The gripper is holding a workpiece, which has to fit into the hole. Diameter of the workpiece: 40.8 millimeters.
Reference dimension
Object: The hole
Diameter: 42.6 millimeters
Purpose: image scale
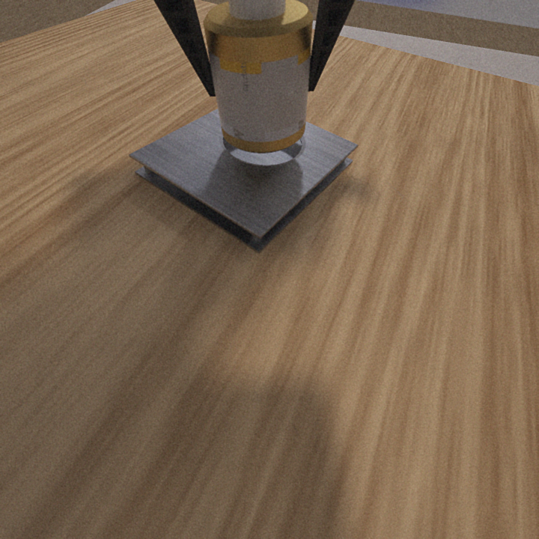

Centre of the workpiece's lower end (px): (263, 131)
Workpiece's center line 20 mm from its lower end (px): (261, 87)
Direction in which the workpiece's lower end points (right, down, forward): [0.03, 0.57, 0.82]
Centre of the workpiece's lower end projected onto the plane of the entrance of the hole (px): (262, 148)
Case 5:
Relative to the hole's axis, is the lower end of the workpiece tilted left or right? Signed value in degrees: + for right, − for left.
6
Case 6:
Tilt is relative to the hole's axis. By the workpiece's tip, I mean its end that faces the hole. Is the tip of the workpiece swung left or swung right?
It's swung right.
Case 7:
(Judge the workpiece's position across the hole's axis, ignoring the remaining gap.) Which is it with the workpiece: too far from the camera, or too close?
Too close to the camera, 8.0 mm.
